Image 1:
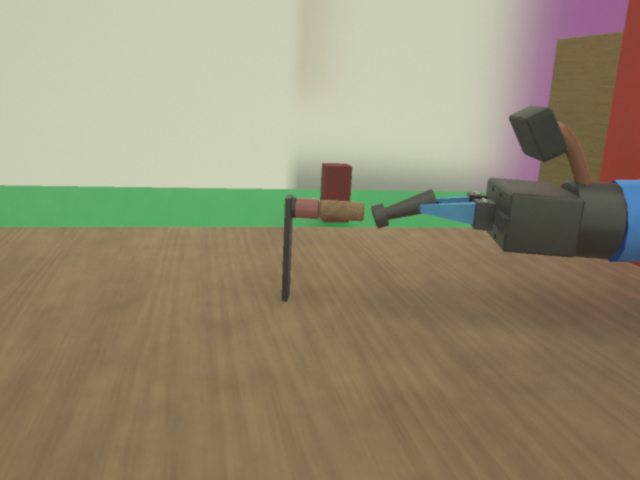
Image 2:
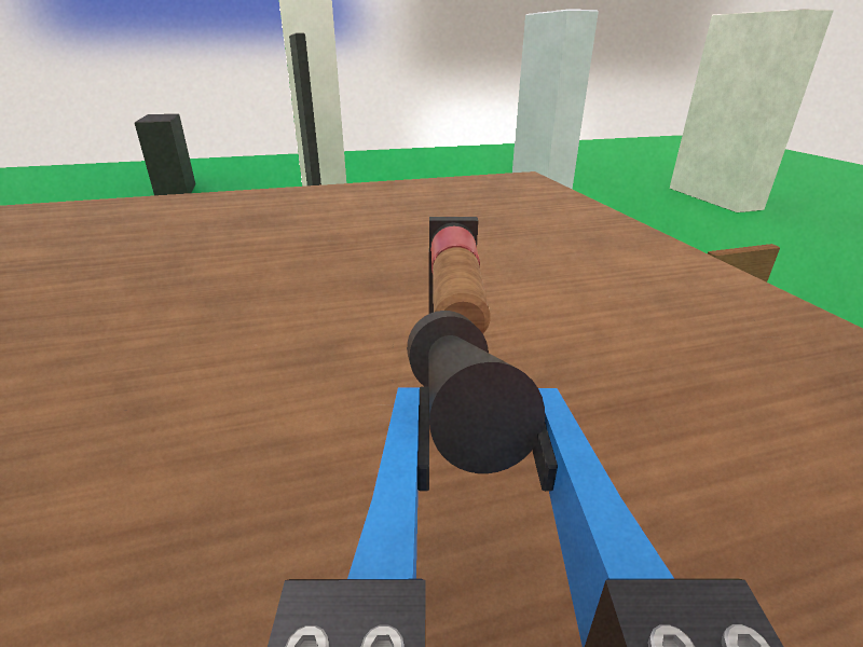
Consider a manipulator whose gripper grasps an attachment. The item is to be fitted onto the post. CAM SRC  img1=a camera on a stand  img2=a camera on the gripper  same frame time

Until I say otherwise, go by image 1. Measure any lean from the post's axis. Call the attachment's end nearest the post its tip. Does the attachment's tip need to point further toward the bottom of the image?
No
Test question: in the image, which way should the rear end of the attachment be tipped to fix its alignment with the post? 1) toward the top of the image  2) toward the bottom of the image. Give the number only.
2
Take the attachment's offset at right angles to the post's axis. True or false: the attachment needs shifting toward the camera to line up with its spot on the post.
False
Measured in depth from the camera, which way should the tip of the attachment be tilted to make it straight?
Away from the camera
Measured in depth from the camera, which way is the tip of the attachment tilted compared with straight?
Toward the camera
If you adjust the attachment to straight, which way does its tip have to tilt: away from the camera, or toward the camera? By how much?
Away from the camera, 2 degrees
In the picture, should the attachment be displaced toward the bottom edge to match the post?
No
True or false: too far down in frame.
True
